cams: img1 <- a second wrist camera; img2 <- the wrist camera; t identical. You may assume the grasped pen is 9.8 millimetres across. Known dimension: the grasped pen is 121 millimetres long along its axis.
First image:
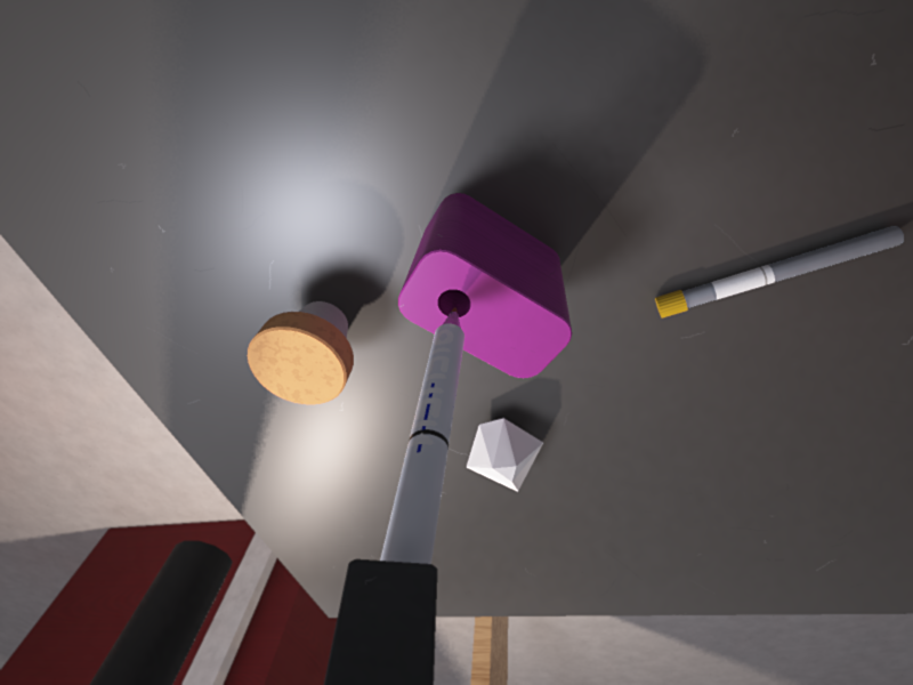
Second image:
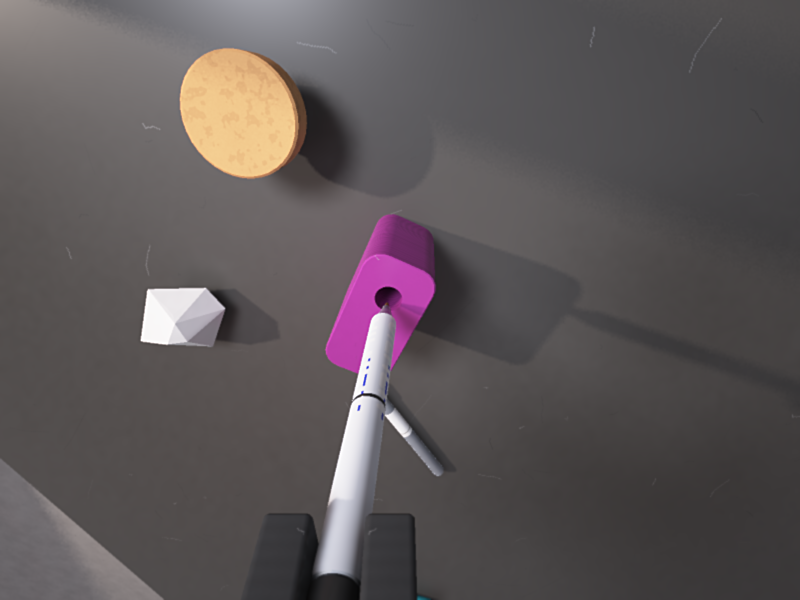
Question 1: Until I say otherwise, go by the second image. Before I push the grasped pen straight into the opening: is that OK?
Yes. It's lined up and straight, so push it straight in.

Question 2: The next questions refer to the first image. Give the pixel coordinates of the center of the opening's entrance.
[454, 303]

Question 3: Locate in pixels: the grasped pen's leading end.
[455, 308]

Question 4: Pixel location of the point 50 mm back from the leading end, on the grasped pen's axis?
[435, 409]

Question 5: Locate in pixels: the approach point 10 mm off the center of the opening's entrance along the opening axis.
[451, 319]

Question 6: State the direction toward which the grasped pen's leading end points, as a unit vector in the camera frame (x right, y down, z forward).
[0.10, -0.59, 0.80]

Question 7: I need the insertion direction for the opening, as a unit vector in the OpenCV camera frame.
[0.10, -0.59, 0.80]

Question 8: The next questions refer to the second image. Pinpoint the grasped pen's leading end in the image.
[387, 303]

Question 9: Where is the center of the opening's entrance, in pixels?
[388, 299]

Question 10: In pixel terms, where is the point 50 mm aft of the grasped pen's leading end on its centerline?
[373, 380]

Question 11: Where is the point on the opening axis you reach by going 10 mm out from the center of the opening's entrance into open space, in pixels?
[386, 310]

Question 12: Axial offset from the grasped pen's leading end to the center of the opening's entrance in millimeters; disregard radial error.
3 mm

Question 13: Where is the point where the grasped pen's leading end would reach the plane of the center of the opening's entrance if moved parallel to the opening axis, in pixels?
[387, 300]

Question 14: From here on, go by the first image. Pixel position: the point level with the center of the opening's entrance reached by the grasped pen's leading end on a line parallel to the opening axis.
[455, 304]

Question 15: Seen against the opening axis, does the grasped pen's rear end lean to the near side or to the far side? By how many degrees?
0°
